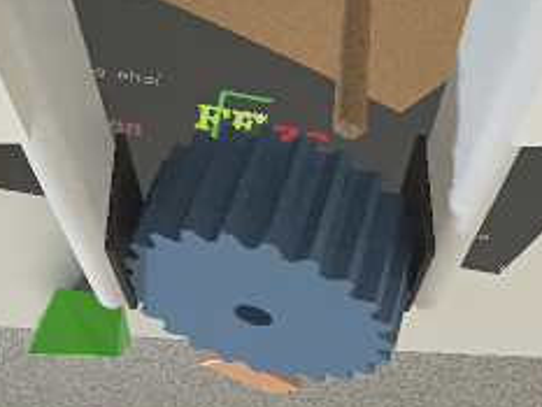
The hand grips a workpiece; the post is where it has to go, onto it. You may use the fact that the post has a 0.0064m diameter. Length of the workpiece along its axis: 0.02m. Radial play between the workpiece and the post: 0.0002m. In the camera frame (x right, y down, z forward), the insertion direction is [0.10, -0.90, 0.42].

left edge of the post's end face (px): (337, 130)
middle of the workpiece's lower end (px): (286, 216)
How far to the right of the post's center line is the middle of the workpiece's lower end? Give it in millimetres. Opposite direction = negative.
-10
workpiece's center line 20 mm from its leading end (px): (253, 313)
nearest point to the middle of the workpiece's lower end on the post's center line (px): (344, 226)
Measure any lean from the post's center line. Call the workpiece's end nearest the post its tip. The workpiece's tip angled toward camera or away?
away
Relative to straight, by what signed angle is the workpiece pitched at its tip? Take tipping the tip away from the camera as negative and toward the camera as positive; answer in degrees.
-4.5°
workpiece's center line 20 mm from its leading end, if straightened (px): (276, 321)
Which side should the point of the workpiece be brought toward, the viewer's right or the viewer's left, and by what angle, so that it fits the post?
The viewer's left, 10.8°
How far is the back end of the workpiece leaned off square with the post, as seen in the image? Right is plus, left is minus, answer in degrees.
-10.8°
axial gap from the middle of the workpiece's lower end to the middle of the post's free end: 21 mm
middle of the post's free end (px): (349, 131)
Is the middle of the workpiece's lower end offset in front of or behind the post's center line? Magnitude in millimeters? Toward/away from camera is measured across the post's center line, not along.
in front, 2 mm
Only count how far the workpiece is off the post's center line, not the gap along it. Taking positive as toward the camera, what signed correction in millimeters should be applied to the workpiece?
-2 mm
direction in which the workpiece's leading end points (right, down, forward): [0.28, -0.83, 0.48]
